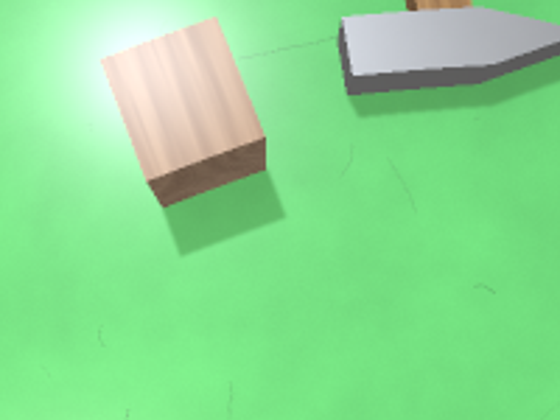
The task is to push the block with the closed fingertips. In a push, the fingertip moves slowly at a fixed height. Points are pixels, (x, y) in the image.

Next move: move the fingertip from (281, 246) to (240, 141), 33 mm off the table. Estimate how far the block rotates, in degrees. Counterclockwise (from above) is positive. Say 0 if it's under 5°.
6
